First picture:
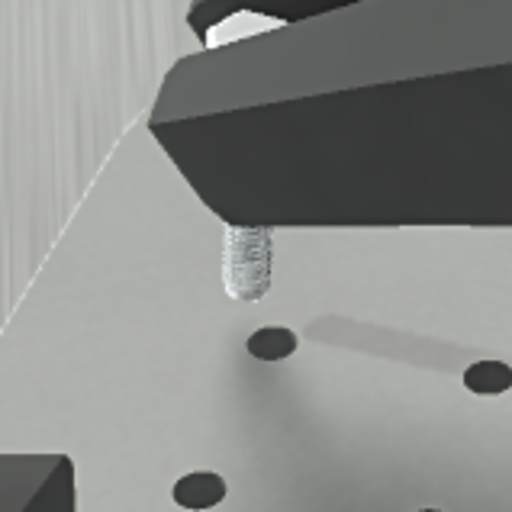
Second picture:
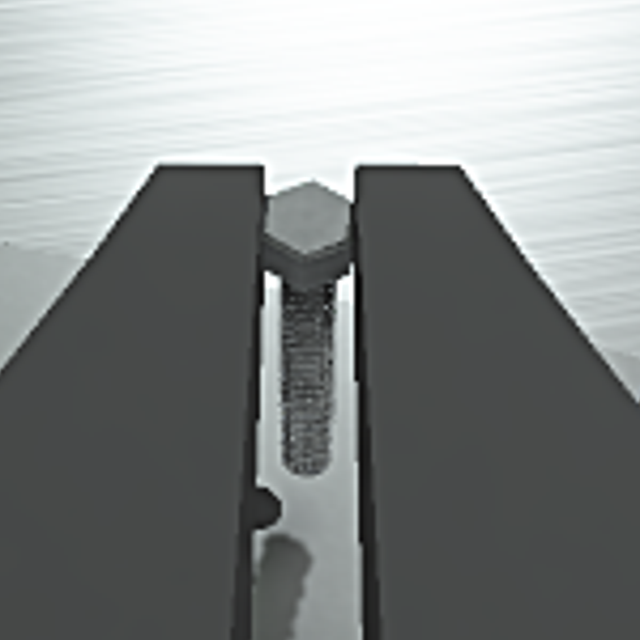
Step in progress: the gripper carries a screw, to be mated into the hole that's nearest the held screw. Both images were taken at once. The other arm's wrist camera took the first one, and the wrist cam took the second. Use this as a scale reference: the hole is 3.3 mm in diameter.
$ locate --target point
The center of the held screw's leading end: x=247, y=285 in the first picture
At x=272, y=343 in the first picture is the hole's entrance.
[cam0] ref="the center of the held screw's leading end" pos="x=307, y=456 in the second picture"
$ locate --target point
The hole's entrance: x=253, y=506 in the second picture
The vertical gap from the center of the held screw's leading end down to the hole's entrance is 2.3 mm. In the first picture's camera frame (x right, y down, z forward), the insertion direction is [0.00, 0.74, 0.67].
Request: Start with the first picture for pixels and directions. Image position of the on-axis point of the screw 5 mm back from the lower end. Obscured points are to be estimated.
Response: x=248, y=234
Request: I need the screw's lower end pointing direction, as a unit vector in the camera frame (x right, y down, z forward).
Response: [-0.12, 0.62, 0.78]
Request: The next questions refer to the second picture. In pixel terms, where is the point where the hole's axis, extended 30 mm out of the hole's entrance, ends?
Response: x=335, y=118
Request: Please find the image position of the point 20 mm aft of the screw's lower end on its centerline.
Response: x=308, y=244
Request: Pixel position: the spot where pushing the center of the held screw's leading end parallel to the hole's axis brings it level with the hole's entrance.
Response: x=301, y=482
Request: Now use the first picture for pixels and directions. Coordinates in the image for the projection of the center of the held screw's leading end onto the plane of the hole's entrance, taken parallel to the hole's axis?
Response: x=250, y=312
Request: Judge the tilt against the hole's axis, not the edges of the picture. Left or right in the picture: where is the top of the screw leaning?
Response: Right
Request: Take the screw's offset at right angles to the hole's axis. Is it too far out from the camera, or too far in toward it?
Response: Too far out from the camera, 3.2 mm.
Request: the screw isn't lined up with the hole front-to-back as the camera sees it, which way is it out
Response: back, away from the camera
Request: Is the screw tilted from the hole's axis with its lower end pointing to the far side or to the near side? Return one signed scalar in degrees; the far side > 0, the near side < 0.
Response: +10
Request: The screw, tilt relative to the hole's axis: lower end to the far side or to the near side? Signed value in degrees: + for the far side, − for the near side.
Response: +10
